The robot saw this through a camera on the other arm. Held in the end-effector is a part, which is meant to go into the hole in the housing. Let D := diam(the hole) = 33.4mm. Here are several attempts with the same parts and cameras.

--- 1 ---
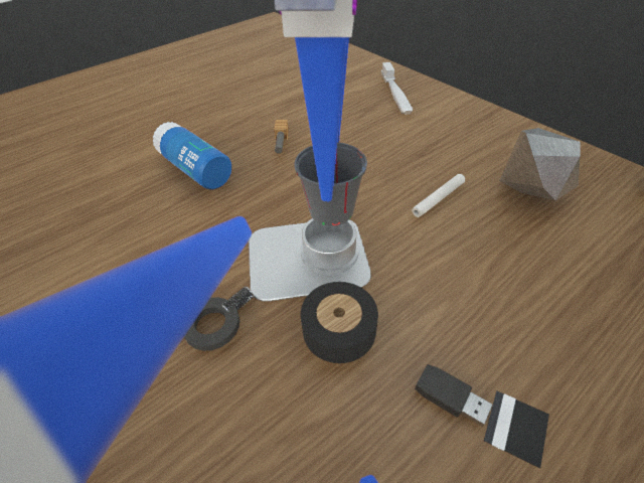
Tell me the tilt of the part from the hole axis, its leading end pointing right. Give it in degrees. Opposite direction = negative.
0
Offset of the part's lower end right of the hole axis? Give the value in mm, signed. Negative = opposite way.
2.2
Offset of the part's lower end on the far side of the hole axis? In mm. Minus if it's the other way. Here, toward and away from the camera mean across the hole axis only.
0.8

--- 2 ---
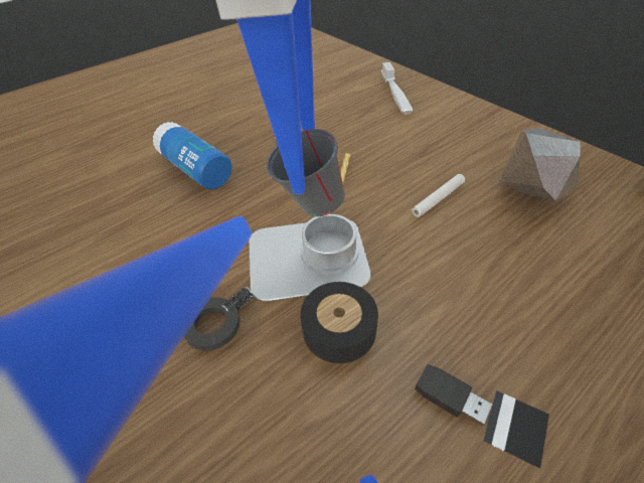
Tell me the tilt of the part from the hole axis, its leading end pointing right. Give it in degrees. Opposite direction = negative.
17
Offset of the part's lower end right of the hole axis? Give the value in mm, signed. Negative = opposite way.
-2.9
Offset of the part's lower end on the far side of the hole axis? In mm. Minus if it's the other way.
-0.4

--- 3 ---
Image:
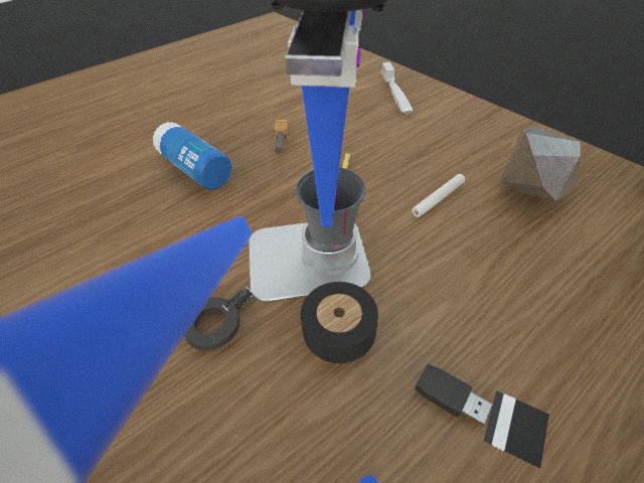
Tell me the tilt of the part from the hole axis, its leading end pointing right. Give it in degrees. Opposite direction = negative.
0
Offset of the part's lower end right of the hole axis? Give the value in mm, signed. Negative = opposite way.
1.6
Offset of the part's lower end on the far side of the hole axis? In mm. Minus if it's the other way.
-1.7

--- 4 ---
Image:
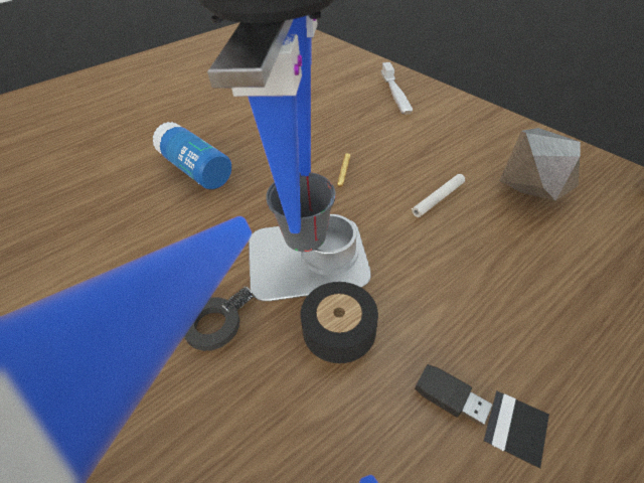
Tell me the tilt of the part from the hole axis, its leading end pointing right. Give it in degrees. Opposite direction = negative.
0
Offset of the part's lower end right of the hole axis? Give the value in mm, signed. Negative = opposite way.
-16.5
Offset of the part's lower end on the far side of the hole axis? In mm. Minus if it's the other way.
-2.3

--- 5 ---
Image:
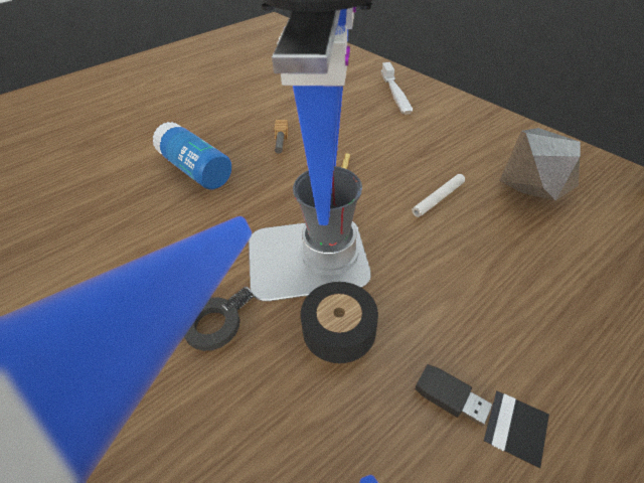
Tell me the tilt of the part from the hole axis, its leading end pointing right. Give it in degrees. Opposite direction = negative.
0
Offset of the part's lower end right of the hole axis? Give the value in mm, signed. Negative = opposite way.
0.0
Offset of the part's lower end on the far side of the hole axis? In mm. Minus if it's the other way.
0.0

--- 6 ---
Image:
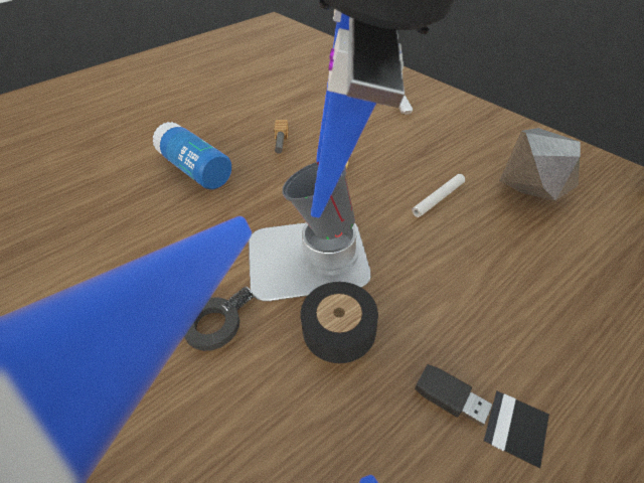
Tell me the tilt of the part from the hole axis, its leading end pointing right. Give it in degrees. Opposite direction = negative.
20
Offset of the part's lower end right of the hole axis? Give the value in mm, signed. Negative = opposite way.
4.2
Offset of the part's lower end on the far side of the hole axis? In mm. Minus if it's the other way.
-1.3

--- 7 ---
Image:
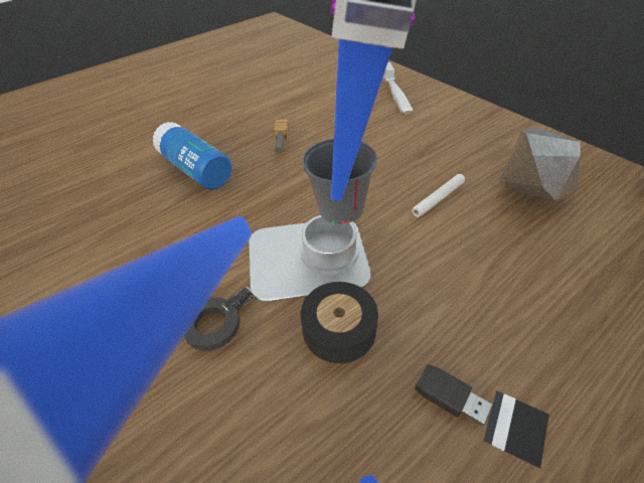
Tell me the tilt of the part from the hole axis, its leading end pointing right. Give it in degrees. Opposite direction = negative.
1
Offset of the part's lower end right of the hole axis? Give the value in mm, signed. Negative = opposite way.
8.2
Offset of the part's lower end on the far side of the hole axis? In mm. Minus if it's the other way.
-3.3

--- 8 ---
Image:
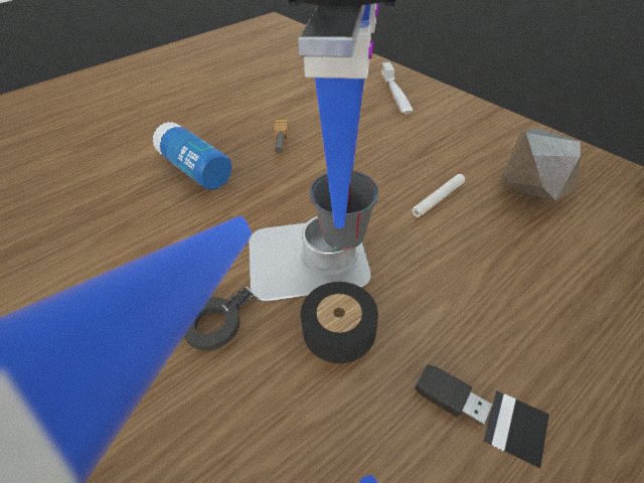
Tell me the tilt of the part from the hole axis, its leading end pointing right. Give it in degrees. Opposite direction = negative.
0
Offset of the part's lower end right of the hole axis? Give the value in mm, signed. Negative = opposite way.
10.1
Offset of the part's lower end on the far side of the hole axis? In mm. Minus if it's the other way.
-2.5
